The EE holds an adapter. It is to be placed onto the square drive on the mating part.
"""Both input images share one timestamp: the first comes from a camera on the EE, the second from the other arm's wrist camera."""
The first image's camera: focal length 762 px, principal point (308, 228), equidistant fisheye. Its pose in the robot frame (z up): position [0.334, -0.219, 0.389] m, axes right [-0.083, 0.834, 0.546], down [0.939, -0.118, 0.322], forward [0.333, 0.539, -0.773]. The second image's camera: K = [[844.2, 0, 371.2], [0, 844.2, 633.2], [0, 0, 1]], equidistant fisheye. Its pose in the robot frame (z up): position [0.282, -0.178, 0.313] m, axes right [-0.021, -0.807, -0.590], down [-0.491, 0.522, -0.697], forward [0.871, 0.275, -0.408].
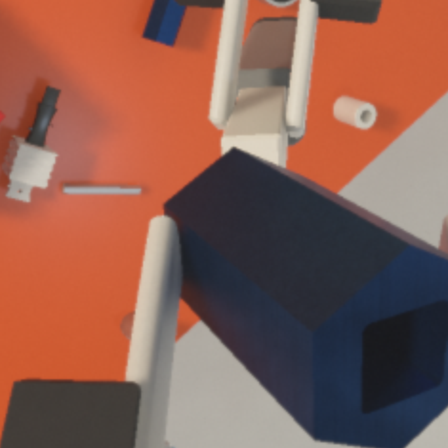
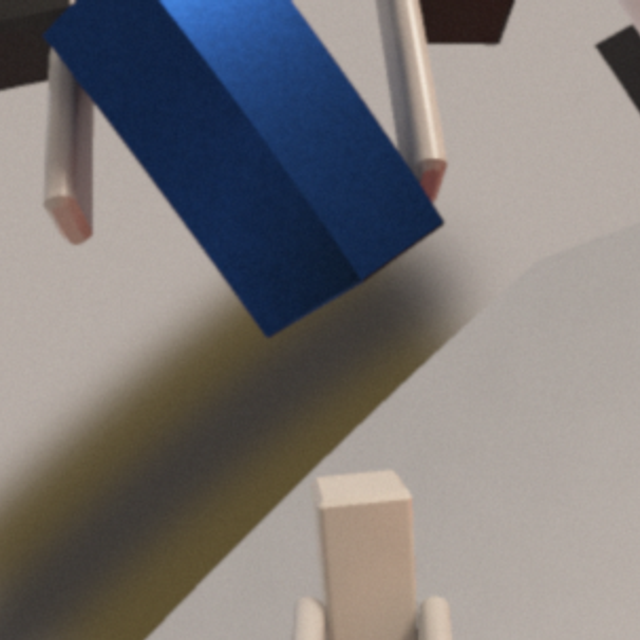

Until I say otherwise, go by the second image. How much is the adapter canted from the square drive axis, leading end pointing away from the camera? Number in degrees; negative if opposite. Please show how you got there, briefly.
If it were straight, the adapter would be seen about 88° from end-on
It's seen about 85° from end-on
Its tail end leans 88 - 85 = 3° towards the camera, so its leading end points away from the camera
Final answer: 3

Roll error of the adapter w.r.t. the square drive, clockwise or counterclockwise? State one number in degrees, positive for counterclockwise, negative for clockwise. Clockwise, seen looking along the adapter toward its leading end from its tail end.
-2

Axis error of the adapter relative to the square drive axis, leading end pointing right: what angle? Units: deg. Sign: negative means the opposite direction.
29

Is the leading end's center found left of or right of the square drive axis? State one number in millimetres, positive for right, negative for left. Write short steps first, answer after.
Leading end at (350, 277), square drive at (358, 483)
Gap along the axis ≈ 21.1 mm
Pushed straight on, it lands at (364, 477)
Its miss has a component of 6.1 px right
Scale that way ≈ 9.58 px/mm
Offset = 6.1 / 9.58 = 0.6 mm
Final answer: 0.6

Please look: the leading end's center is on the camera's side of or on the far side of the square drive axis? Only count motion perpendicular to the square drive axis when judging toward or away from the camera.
far side

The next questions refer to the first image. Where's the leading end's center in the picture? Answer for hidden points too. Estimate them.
(237, 229)

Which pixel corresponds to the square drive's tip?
(252, 165)

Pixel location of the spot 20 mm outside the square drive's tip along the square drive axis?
(243, 211)

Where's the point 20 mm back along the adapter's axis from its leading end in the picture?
(313, 287)

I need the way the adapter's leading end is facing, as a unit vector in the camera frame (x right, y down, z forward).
[-0.50, -0.32, 0.81]

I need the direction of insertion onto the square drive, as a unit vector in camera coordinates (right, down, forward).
[-0.01, -0.39, 0.92]

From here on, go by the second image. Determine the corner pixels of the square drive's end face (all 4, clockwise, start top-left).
(316, 477), (391, 470), (404, 490), (323, 499)

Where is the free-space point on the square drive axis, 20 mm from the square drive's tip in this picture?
(345, 290)

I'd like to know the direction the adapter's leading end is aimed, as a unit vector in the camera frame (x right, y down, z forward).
[0.54, 0.72, 0.43]

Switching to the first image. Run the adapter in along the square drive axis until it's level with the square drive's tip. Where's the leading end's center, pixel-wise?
(248, 178)
